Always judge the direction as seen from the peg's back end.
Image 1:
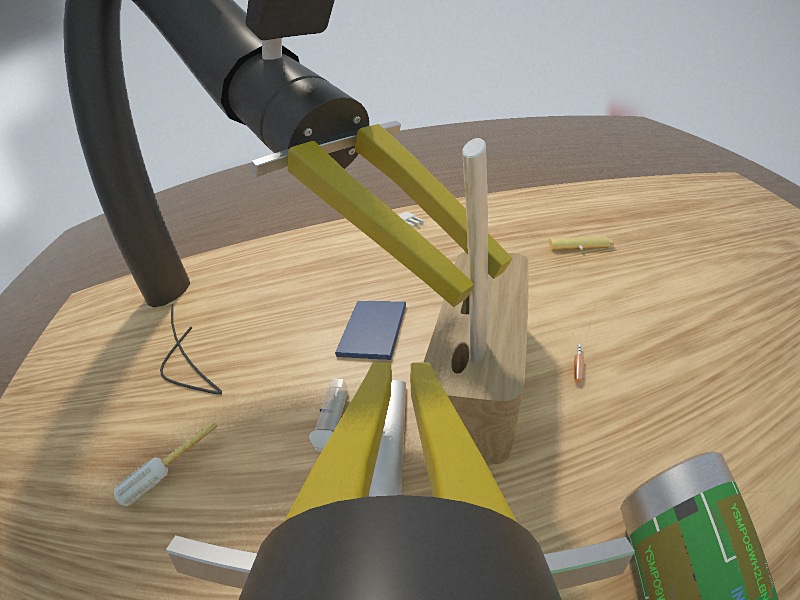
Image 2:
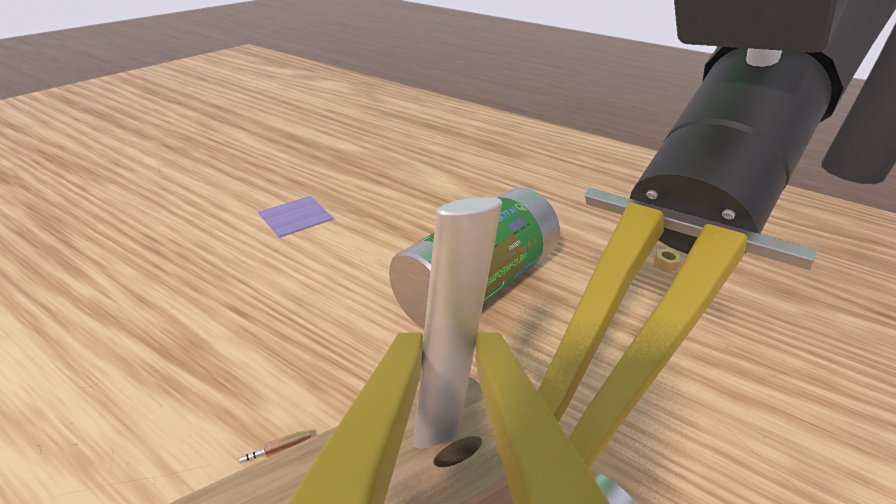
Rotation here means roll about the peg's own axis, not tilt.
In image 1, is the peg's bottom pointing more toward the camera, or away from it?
away
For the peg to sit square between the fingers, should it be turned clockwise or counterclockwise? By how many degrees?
clockwise, 29 degrees
